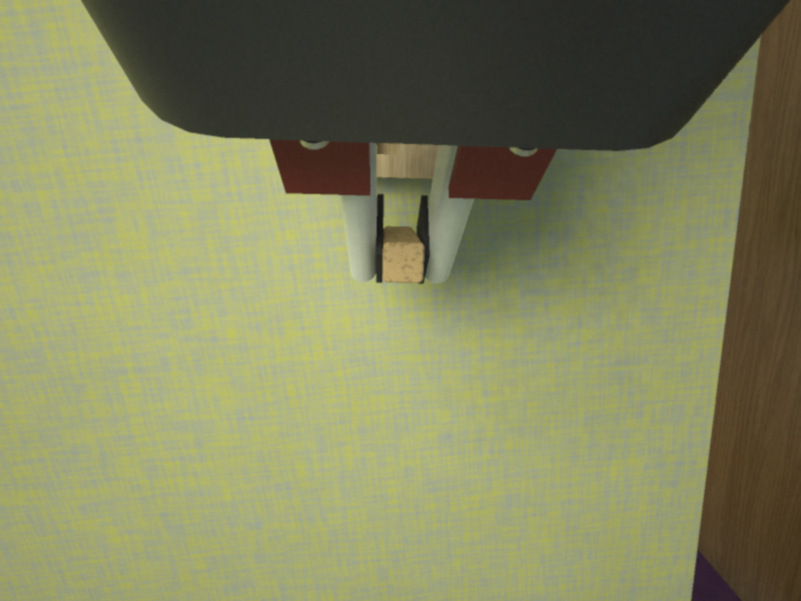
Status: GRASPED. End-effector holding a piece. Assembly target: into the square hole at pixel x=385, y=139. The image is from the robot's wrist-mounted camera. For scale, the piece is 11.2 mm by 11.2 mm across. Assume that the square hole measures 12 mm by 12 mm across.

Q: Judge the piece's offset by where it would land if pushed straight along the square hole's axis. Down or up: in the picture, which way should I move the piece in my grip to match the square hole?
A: up
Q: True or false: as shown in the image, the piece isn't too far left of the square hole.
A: True
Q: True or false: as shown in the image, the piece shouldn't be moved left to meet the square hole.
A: False
